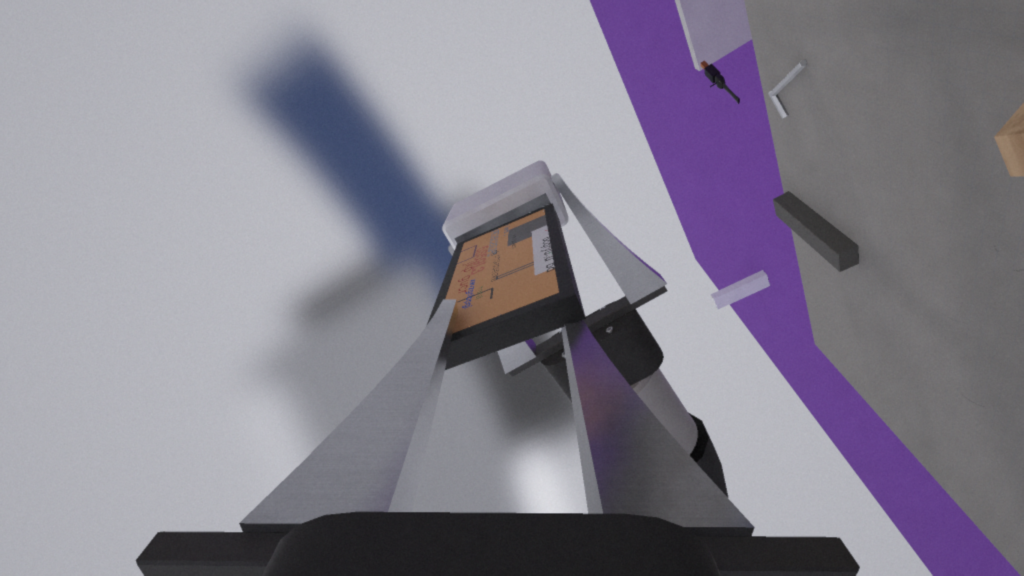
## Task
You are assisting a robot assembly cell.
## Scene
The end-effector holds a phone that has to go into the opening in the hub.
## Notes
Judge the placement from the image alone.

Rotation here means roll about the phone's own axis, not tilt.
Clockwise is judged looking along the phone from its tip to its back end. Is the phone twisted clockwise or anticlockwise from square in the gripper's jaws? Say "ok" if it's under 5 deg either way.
Clockwise
